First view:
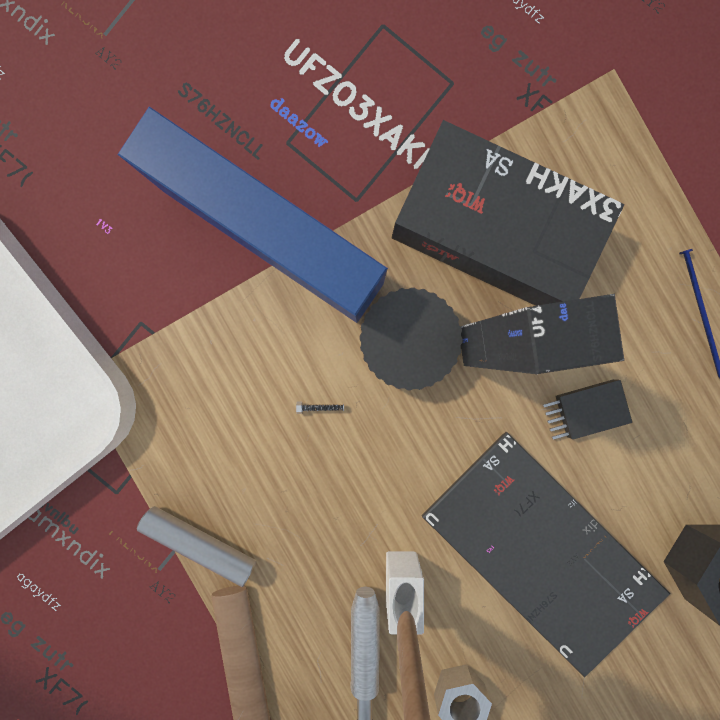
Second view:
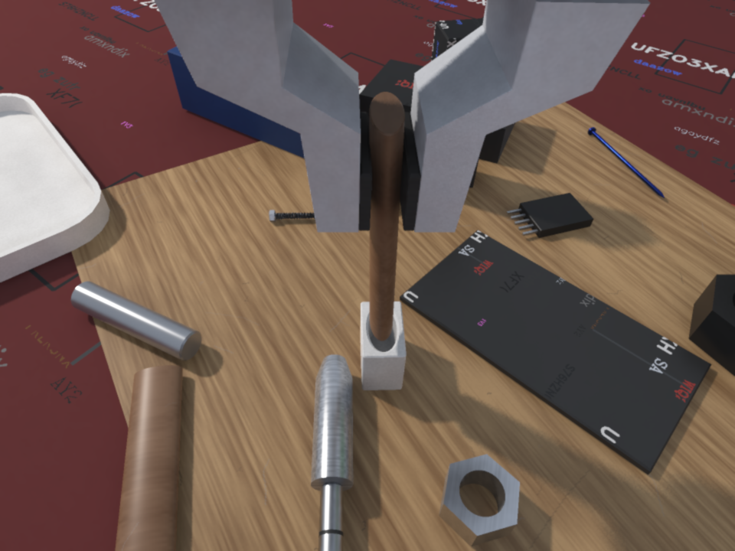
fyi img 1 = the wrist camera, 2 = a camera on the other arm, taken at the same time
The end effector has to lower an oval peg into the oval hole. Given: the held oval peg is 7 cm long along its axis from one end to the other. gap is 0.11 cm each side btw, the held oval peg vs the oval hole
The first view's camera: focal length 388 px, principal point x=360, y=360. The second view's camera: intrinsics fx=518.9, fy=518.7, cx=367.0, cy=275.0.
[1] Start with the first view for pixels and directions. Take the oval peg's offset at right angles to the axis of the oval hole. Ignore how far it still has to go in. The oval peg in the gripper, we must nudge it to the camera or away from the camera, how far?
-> To the camera, 3.1 mm.

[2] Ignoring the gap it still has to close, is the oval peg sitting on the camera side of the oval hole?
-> No

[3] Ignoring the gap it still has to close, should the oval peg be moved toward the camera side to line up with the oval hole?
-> Yes

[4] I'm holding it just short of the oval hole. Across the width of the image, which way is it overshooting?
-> To the left.

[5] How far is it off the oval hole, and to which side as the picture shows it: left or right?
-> 1.5 mm to the left
